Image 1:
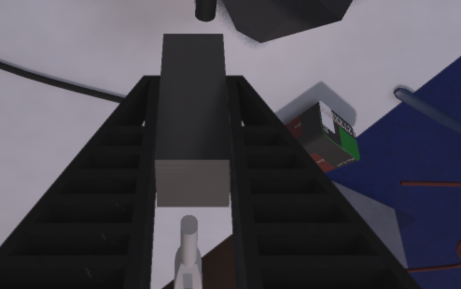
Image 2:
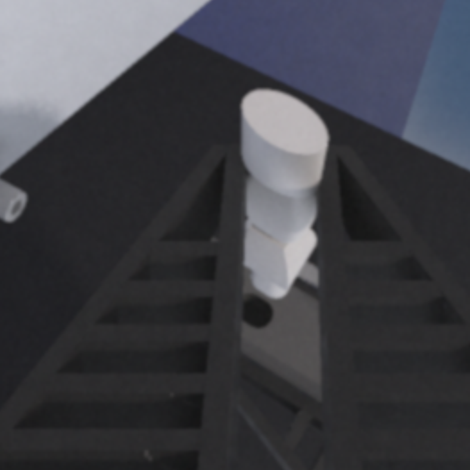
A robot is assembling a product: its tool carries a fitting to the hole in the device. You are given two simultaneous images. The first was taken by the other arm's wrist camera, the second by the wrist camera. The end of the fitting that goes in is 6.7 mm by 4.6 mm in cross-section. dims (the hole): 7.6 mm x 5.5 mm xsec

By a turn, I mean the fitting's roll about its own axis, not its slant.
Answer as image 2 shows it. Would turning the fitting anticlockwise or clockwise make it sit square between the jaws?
anticlockwise
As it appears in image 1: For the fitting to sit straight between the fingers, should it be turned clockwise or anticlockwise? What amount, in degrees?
32° clockwise
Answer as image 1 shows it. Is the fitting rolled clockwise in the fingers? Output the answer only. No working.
no
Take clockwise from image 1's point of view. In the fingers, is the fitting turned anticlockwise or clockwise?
anticlockwise
